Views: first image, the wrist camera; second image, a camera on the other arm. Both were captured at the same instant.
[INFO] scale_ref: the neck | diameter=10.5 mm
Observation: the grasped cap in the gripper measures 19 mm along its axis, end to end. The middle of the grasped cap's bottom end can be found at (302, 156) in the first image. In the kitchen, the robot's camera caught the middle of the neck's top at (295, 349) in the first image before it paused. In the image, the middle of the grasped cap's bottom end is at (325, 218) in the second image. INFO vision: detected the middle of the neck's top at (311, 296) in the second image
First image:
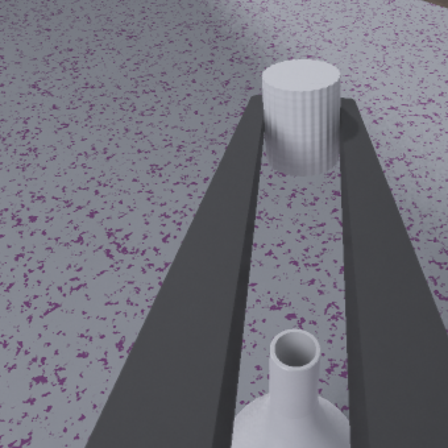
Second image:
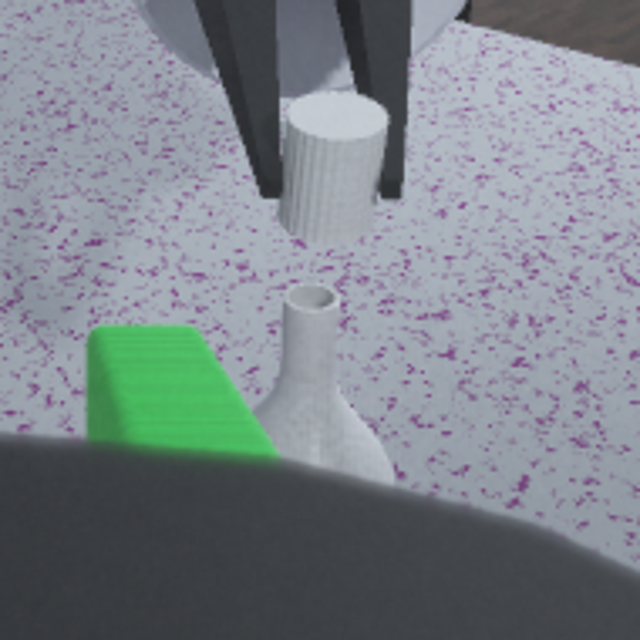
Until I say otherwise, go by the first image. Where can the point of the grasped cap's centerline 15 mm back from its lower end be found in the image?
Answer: (301, 92)
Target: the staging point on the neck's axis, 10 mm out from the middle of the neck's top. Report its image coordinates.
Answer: (296, 316)
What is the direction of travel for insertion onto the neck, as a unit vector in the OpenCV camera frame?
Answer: [-0.01, 0.83, 0.55]
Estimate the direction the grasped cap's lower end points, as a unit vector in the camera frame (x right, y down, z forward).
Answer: [0.03, 0.87, 0.49]
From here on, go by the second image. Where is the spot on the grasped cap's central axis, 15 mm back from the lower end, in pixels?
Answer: (334, 137)
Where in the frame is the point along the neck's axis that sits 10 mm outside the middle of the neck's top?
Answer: (313, 250)
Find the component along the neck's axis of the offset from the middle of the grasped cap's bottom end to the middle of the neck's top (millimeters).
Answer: 30 mm
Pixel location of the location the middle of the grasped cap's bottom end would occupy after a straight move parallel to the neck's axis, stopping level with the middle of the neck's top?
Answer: (316, 373)
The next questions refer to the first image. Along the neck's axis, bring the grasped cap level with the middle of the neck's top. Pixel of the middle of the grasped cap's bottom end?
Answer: (298, 260)
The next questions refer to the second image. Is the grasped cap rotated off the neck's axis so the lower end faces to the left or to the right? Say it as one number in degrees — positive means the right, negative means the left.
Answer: -3
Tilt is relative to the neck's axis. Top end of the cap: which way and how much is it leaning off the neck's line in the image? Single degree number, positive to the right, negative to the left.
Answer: 3°
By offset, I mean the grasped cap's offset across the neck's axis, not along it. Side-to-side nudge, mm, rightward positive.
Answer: -2 mm
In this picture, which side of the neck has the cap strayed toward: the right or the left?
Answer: It has strayed toward the right.
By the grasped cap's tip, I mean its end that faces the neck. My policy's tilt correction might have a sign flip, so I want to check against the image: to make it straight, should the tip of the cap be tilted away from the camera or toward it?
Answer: The tip should be tilted toward the camera.
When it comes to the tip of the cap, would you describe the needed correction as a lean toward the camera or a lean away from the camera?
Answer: Toward
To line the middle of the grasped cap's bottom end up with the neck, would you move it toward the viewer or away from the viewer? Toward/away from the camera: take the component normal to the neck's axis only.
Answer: away
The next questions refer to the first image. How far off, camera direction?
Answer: 25 mm too far from the camera.
